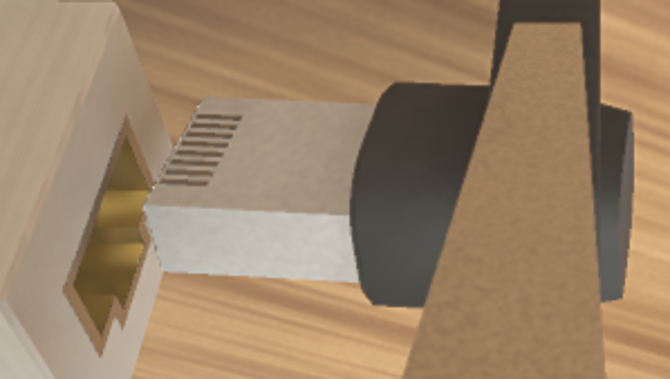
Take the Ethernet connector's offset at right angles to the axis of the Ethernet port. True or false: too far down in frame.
False
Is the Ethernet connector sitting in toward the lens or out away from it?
out
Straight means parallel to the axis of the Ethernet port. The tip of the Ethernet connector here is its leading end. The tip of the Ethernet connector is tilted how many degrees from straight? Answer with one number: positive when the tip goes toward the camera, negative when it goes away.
-4°
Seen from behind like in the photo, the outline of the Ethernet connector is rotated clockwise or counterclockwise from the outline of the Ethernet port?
clockwise
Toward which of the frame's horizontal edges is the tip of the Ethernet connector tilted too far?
Toward the top edge
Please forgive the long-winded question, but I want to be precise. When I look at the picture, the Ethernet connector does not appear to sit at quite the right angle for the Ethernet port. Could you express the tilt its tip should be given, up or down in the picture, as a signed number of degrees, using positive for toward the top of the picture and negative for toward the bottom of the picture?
-2°
